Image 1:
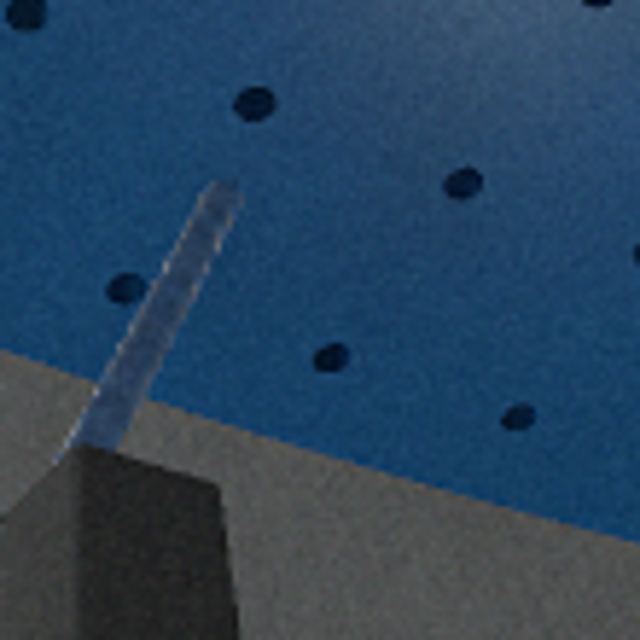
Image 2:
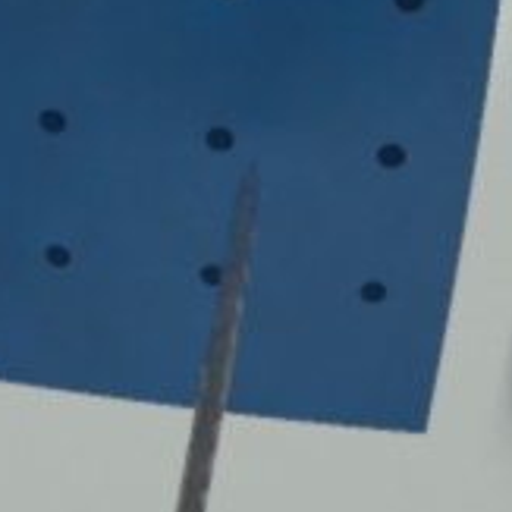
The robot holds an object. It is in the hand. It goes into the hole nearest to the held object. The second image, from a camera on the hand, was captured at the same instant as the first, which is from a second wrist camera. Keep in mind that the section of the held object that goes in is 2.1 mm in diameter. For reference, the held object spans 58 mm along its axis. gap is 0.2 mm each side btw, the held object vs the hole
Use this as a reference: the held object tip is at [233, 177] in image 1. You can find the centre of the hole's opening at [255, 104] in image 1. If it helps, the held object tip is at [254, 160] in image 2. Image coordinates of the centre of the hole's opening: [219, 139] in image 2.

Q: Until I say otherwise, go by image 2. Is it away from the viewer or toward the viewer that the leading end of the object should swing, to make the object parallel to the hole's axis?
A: away
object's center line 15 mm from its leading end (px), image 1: [172, 295]
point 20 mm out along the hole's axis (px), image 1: [330, 339]
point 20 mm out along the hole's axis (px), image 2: [179, 288]
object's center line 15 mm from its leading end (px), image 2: [224, 329]
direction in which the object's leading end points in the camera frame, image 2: [0.19, -0.77, 0.61]
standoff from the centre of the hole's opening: 3 mm
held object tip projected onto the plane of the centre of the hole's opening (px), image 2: [258, 143]
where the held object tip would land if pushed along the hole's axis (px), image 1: [225, 148]
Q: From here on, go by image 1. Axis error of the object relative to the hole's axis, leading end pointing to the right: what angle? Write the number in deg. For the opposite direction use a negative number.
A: 17
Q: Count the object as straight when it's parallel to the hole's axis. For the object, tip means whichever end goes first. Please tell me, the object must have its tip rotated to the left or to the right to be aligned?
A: To the left.
